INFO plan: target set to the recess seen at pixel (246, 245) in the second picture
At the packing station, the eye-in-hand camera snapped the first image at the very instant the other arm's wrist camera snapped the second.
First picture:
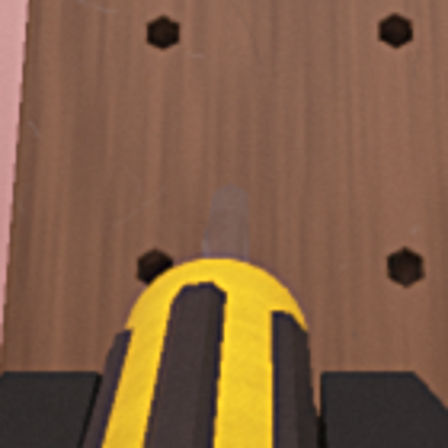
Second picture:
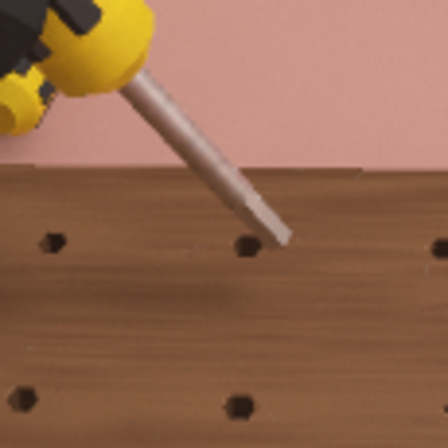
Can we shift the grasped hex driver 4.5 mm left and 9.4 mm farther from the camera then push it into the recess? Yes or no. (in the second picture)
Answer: No. Tilt the grasped hex driver's upper end 31.6° right, pivoting on its tip. Then make that move, and guide it straight in.
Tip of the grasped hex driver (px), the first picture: (230, 201)
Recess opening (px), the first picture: (154, 268)
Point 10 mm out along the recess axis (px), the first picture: (144, 249)
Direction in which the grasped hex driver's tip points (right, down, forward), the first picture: [0.00, -0.16, 0.99]
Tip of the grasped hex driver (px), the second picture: (278, 239)
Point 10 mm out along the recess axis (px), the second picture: (245, 198)
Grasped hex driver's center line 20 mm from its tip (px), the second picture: (195, 149)
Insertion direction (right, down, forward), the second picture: [0.04, 0.71, 0.70]
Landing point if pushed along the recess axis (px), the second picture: (278, 293)
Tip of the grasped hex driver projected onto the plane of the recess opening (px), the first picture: (235, 227)

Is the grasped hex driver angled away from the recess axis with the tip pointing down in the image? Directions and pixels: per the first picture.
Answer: No

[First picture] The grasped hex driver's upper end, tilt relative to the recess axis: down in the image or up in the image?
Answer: Down
